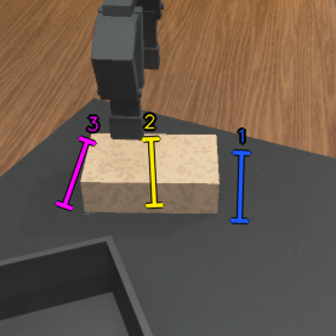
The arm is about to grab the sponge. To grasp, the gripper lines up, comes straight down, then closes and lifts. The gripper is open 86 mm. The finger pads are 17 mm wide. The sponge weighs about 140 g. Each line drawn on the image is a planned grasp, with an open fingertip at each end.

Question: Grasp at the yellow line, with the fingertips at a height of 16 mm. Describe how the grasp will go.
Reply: It's held firmly, and lifts cleanly.
